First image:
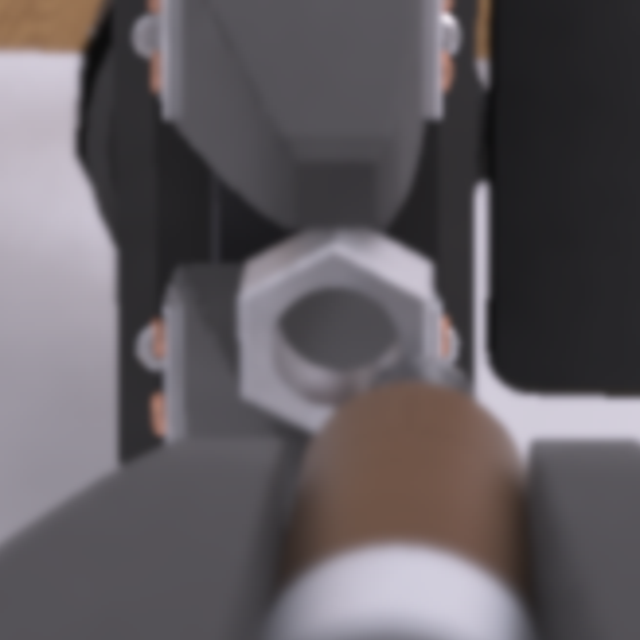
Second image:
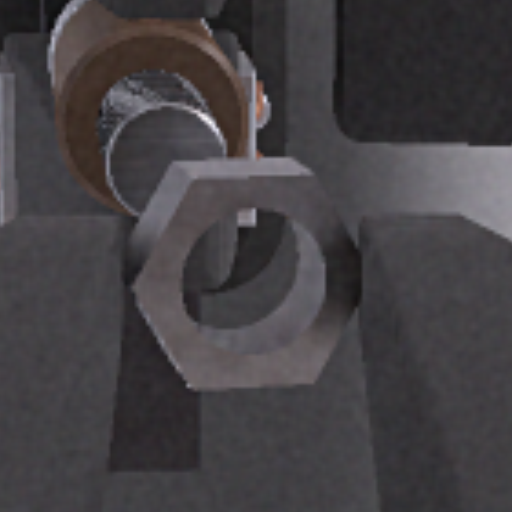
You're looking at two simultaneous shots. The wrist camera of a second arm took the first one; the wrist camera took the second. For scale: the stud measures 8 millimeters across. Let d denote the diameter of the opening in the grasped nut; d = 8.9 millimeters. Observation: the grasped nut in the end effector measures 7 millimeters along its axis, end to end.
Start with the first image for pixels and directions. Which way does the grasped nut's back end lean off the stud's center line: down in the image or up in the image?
up

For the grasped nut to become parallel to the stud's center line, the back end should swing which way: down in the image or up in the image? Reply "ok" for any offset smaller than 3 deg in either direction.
down

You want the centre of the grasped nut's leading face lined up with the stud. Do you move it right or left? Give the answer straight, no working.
right

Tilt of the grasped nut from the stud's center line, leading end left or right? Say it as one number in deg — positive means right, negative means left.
0

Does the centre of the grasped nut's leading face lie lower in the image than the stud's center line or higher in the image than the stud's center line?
higher

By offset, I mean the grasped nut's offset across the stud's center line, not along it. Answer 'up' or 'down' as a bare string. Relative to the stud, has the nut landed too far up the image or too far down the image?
up
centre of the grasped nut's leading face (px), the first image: (335,348)
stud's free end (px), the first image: (420,411)
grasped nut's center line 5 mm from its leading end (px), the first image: (339,322)
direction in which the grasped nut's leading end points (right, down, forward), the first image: [-0.02, 0.33, -0.94]
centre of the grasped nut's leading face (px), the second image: (230,260)
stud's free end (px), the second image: (167,163)
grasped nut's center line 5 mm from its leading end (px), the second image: (247,276)
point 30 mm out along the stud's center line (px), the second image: (198,256)
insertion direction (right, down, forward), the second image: [-0.09, -0.13, 0.99]
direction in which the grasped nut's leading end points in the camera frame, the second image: [-0.22, -0.14, 0.97]
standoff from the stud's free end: 2.2 mm
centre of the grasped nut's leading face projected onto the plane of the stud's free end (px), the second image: (227,253)
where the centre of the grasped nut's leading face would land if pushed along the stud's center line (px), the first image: (333,355)

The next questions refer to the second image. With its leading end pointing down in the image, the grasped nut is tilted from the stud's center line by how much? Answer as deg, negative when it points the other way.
0
